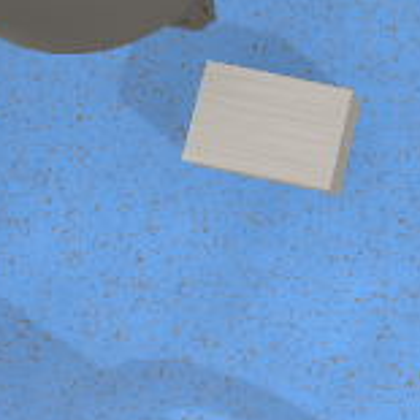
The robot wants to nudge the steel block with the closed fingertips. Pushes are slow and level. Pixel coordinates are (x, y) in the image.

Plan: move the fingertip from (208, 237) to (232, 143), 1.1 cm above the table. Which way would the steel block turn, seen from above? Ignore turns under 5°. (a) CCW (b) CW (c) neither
b
